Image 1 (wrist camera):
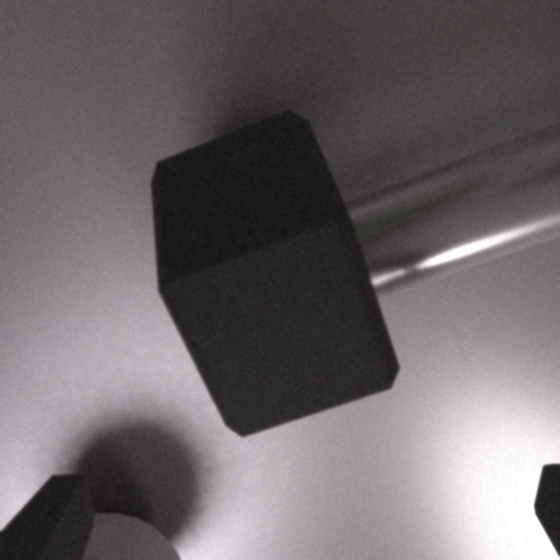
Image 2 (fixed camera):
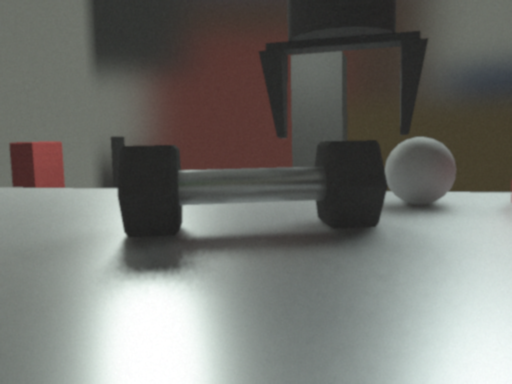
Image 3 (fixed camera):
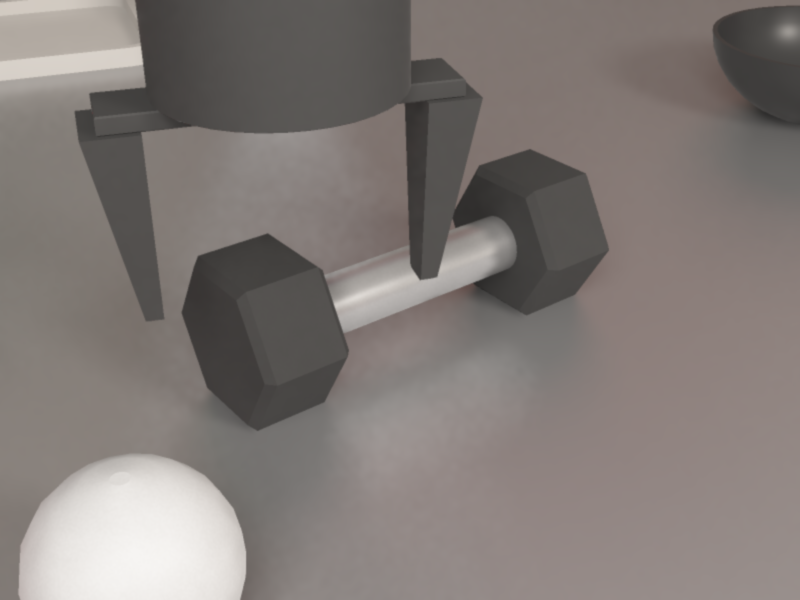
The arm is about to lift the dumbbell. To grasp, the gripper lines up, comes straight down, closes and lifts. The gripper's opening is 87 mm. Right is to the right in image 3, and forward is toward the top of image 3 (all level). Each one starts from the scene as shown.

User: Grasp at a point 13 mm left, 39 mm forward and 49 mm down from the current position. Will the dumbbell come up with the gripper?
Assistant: No

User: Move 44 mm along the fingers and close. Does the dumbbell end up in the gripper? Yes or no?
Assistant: No
